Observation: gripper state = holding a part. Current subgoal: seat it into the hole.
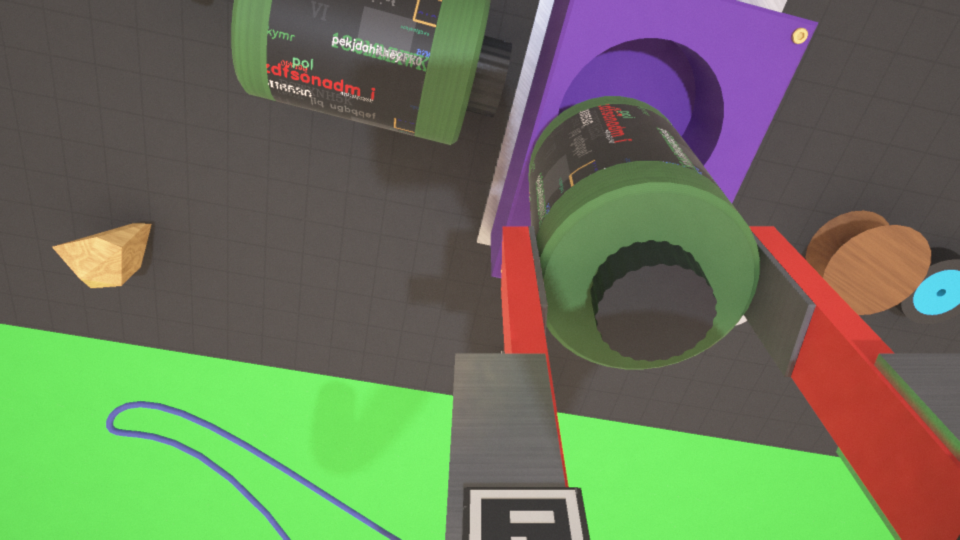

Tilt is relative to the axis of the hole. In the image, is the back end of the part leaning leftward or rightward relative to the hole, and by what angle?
Leftward, 3°
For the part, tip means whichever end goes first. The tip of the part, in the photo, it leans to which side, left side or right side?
right
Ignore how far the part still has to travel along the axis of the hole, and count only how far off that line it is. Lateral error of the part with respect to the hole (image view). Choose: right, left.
Left
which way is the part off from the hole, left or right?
left
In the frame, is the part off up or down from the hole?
down
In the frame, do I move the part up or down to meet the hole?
up
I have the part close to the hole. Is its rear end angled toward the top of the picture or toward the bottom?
Bottom
